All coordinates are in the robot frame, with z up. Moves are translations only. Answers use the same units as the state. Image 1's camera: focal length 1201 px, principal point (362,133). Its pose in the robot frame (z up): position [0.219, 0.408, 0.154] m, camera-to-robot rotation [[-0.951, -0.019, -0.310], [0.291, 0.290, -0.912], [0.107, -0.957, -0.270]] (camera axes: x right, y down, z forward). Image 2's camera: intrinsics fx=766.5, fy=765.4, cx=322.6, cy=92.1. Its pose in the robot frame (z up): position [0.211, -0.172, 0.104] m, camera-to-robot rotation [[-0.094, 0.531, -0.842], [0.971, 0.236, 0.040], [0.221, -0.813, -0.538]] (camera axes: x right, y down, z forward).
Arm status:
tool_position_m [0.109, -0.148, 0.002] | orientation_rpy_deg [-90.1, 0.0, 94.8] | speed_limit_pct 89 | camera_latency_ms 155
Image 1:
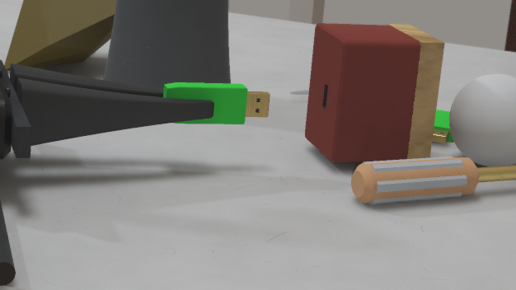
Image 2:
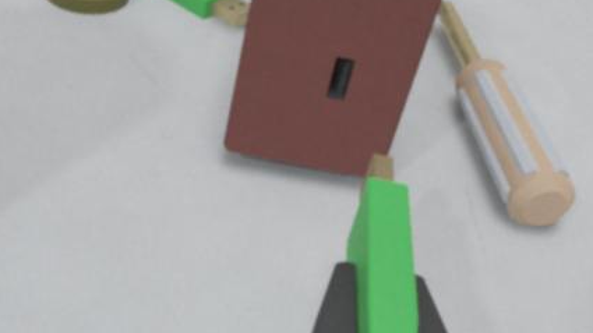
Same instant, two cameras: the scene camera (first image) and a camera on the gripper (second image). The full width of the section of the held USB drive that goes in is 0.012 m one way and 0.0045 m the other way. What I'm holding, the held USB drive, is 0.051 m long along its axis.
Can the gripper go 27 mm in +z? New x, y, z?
[0.109, -0.148, 0.029]
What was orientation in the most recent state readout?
[-90.1, 0.0, 94.8]
